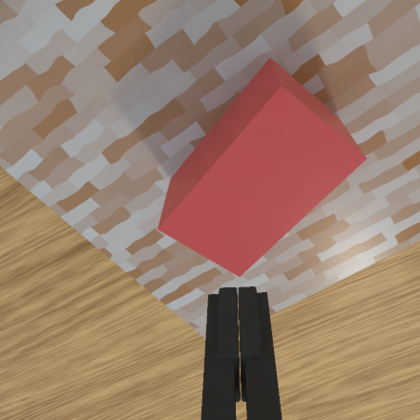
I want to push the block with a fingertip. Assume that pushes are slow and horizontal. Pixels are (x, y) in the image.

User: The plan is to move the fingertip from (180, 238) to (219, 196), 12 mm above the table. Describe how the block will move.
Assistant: It slides along with almost no turn.
